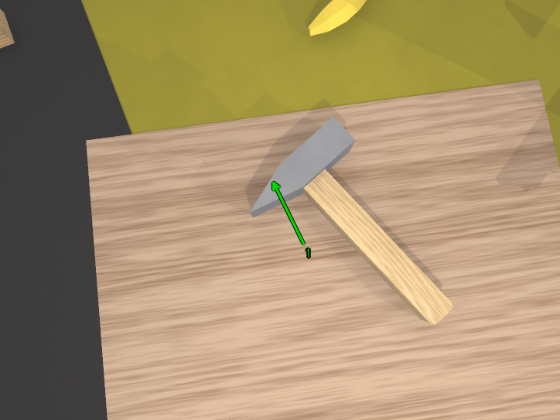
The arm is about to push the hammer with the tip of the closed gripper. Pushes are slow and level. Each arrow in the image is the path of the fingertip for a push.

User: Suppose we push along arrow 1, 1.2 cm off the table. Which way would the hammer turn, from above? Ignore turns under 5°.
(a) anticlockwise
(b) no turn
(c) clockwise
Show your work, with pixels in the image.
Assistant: The push goes from (303, 243) to (273, 182).
In the image, it goes mostly up.
The center of mass is at (312, 173).
The push's line passes left of the center of mass.
Pushing up, left of the center of mass, turns it clockwise.
Answer: c
